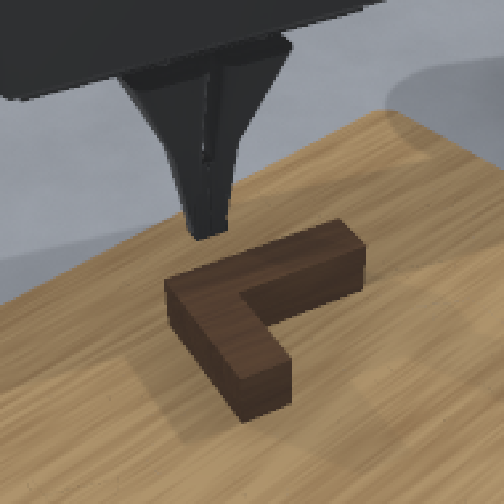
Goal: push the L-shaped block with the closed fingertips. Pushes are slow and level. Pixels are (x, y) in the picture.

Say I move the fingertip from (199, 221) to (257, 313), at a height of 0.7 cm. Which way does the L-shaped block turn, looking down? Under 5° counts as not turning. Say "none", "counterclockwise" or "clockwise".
none

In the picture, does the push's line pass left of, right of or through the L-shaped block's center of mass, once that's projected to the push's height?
Through it

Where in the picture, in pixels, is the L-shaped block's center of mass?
(258, 308)
